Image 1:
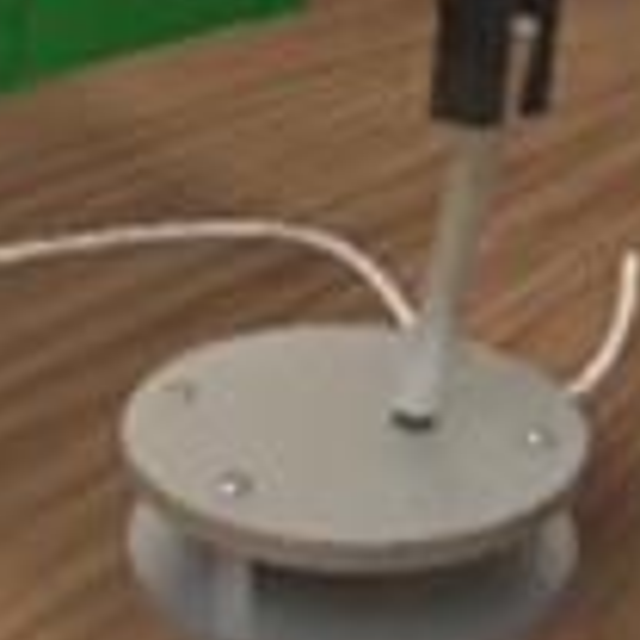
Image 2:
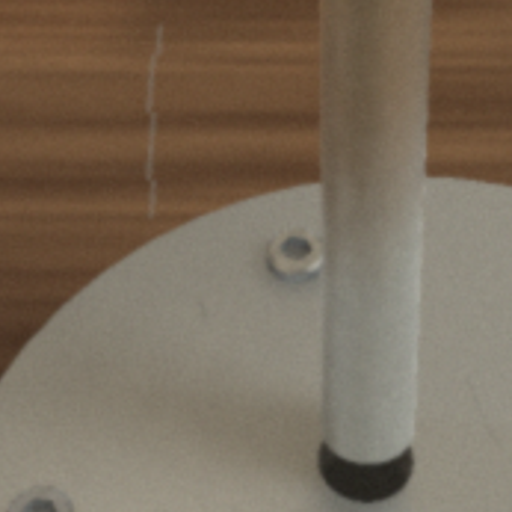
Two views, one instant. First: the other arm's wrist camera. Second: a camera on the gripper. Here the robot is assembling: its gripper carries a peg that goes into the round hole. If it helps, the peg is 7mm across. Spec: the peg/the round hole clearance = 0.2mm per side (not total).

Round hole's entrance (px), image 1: (413, 420)
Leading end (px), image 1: (417, 409)
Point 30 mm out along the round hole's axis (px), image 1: (422, 237)
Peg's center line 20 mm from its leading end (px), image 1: (445, 294)
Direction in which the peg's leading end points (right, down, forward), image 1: [-0.24, 0.88, 0.41]
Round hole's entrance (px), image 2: (365, 459)
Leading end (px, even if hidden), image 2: (367, 435)
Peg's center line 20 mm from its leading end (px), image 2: (371, 231)
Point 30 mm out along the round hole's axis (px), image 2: (387, 200)
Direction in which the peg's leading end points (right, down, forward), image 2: [0.00, 0.84, 0.54]
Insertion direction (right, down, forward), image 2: [-0.03, 0.73, 0.68]
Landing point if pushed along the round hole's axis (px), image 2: (366, 451)
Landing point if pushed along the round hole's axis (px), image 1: (417, 422)
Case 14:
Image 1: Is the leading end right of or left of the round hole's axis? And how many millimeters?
1 mm right
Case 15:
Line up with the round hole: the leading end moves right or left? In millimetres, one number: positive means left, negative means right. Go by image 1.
1
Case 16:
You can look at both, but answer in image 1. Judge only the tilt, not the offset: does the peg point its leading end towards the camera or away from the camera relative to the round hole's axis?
Away
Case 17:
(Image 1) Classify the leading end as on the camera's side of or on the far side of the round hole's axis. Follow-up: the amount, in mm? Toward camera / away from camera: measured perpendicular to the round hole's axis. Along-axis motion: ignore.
0 mm
